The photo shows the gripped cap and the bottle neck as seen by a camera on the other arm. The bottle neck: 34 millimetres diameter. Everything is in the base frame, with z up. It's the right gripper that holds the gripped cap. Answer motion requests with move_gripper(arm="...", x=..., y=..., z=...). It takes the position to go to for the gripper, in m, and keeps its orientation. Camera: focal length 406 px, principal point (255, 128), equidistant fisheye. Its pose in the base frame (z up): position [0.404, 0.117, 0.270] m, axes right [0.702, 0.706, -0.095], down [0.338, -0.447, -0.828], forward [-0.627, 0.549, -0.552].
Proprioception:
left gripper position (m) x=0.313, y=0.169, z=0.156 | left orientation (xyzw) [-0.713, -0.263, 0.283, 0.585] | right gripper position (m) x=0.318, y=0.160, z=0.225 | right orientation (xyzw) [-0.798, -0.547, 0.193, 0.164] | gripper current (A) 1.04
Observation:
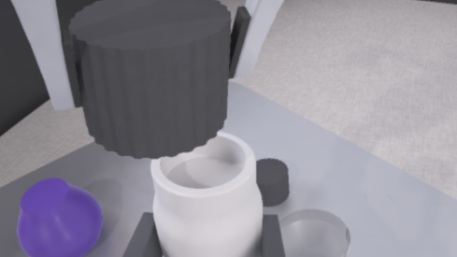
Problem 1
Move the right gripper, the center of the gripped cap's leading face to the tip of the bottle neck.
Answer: move_gripper(arm="right", x=0.317, y=0.172, z=0.201)
